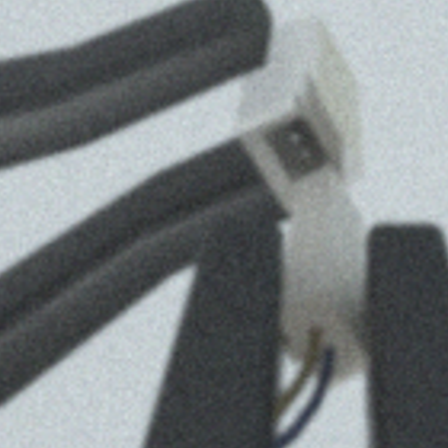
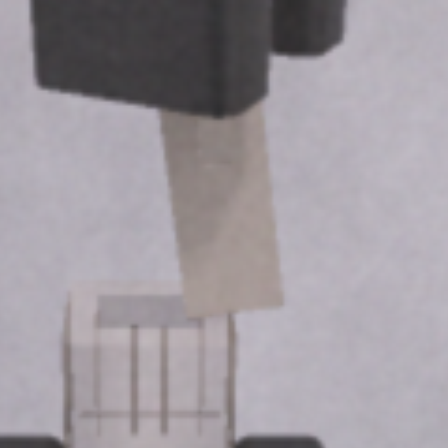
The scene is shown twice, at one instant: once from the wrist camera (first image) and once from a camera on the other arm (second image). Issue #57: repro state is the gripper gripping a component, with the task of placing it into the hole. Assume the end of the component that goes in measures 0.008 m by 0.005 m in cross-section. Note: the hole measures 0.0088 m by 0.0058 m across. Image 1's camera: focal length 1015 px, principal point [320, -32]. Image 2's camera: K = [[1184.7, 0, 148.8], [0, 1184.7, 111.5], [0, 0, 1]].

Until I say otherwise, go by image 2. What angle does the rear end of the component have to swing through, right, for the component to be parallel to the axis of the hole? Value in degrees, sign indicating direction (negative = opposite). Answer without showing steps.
8
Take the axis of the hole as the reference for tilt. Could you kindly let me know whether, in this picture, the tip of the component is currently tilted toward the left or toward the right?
The tip is tilted toward the right.
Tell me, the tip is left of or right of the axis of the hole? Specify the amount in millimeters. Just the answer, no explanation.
6.9 mm right
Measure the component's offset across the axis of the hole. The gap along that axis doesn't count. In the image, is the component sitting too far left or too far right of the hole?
Right
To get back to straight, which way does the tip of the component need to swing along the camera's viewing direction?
Away from the camera
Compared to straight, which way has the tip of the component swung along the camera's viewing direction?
Toward the camera
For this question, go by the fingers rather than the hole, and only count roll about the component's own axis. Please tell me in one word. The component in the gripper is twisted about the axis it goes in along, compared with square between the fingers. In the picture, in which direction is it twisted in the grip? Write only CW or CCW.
CCW
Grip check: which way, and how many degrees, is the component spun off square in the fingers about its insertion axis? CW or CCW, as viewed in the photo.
CCW 30°
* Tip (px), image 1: [328, 198]
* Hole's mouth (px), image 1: [300, 152]
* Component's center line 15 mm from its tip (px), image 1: [326, 262]
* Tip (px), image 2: [232, 301]
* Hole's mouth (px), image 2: [149, 311]
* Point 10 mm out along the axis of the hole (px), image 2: [149, 200]
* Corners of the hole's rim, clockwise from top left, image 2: [97, 294], [200, 294], [203, 328], [94, 328]
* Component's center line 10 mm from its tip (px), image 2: [218, 188]
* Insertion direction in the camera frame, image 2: [0.00, 0.94, 0.33]
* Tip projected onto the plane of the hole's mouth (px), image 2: [232, 309]
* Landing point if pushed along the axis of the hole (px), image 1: [328, 195]
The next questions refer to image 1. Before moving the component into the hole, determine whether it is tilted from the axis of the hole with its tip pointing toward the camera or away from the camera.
Away
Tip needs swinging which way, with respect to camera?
Toward the camera.
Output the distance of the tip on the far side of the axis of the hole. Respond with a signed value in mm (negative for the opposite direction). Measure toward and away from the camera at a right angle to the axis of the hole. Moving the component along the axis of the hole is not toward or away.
5.9
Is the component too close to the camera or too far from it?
Too far
